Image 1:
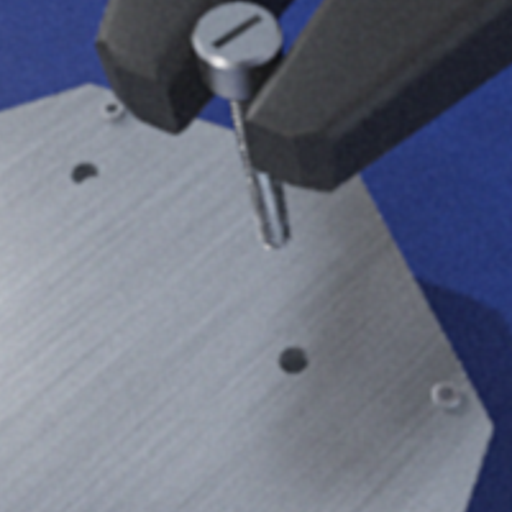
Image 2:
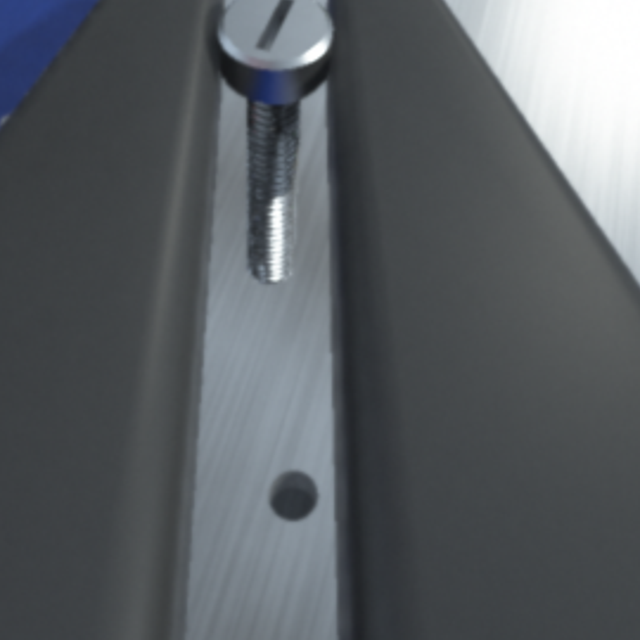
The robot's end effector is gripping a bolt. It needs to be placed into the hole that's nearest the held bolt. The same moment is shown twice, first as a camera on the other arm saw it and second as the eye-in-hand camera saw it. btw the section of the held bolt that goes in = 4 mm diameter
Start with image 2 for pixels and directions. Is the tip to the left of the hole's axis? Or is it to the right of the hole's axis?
Left
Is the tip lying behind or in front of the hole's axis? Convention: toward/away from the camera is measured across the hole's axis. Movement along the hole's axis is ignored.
Behind
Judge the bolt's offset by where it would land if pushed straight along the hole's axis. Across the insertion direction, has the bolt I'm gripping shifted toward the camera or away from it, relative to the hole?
It has shifted away from the camera.
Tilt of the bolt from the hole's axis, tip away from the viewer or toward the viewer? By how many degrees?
1 degree away
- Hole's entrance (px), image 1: (293, 360)
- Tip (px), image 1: (275, 237)
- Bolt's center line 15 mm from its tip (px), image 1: (258, 148)
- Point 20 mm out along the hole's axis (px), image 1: (281, 302)
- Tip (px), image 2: (270, 265)
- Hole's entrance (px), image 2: (293, 495)
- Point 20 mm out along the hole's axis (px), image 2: (297, 403)
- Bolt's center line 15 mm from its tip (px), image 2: (272, 153)
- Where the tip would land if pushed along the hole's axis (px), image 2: (268, 480)
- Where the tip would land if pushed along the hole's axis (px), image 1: (302, 374)
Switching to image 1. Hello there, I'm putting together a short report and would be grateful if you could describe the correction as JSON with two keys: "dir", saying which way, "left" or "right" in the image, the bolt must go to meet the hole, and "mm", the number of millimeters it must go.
{"dir": "left", "mm": 1.0}
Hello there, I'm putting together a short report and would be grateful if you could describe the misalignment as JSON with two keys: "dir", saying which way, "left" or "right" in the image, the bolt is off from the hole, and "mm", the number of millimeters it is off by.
{"dir": "right", "mm": 1.0}
